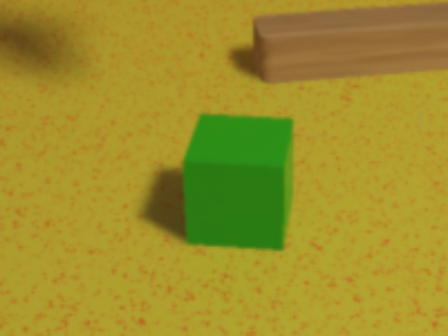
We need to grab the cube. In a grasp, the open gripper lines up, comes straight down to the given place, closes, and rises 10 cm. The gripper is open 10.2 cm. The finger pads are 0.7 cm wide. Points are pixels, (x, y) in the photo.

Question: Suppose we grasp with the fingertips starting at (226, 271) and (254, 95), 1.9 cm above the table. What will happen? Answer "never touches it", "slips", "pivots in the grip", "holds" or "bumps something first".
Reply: holds
